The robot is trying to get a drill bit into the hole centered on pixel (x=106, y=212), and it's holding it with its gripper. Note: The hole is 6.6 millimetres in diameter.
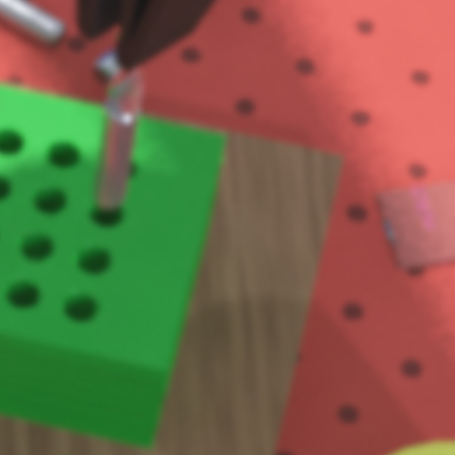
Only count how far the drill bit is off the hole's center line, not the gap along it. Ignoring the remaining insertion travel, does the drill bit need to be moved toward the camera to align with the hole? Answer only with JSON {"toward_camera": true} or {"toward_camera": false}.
{"toward_camera": false}
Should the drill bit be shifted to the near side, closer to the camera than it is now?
No
